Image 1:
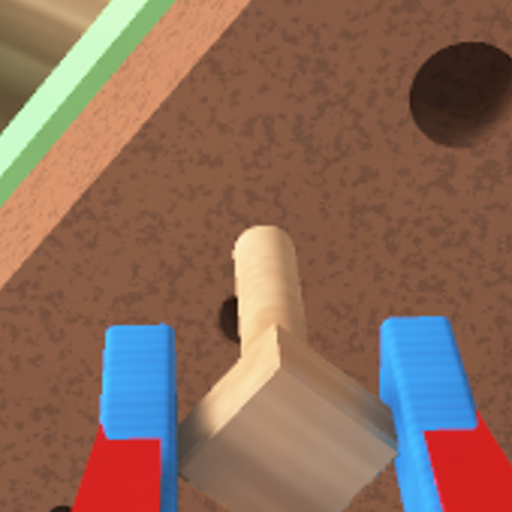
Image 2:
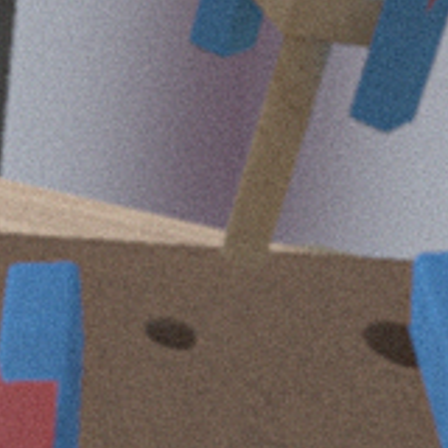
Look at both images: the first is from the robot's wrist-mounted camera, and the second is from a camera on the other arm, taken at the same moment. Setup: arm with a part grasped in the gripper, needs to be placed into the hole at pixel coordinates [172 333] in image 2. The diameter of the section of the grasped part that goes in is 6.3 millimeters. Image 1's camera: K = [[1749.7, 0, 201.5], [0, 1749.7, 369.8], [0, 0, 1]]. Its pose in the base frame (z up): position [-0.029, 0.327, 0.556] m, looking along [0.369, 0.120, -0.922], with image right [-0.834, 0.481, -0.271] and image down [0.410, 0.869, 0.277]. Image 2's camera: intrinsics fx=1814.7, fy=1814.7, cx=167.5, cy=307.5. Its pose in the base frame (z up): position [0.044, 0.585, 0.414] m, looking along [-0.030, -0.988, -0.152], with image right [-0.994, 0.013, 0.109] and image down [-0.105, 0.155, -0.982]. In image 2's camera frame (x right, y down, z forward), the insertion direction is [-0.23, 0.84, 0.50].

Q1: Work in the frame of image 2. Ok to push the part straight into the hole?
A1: No. Tilt the part's back end 2.6° closer to the camera, pivoting on its leading end. Move the part 6.3 mm left and 11.1 mm closer to the camera. Then push it straight in.
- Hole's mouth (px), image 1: [250, 321]
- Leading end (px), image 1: [264, 253]
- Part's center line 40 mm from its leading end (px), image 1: [287, 456]
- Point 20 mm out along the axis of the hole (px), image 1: [260, 419]
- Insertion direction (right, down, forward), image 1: [-0.02, -0.52, 0.85]
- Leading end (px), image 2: [242, 255]
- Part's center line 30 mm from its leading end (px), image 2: [304, 51]
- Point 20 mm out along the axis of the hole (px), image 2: [208, 202]
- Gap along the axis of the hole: 8.2 mm
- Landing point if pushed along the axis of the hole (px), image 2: [228, 306]
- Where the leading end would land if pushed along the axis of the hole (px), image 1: [260, 217]
